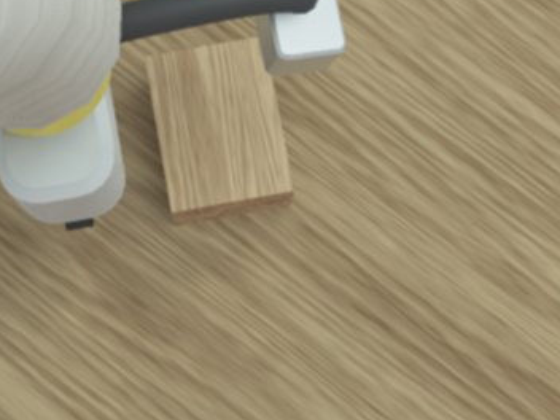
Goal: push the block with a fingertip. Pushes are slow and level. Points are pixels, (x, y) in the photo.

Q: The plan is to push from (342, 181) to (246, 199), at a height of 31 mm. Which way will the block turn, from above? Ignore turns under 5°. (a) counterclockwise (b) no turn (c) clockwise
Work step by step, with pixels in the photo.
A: In the photo, it goes mostly left.
The center of mass is at (219, 132). Projected to the push's height, it's at (218, 127).
The push's line passes below the center of mass.
Pushing left, below the center of mass, turns it clockwise.
Answer: c
